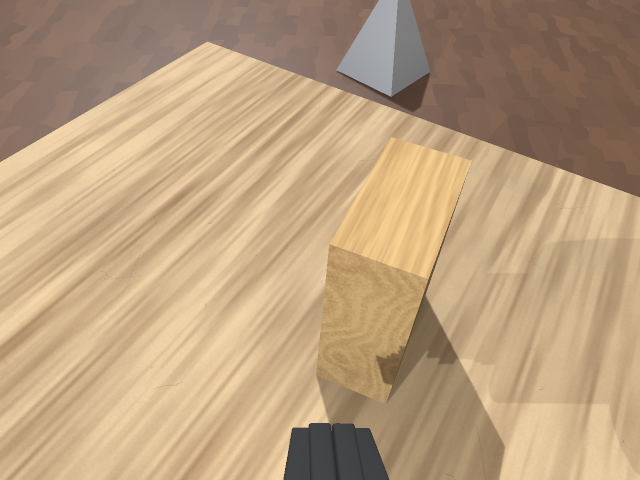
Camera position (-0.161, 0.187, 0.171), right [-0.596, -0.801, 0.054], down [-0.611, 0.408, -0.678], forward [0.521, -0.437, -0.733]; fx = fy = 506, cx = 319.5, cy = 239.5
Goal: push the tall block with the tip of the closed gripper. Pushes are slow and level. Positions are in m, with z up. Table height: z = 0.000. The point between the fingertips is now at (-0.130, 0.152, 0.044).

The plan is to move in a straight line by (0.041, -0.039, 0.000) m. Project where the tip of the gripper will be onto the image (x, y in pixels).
(349, 274)

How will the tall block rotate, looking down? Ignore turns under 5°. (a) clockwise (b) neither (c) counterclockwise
a

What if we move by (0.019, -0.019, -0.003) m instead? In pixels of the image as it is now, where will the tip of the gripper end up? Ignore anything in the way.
(341, 359)

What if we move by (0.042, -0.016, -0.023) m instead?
(286, 346)
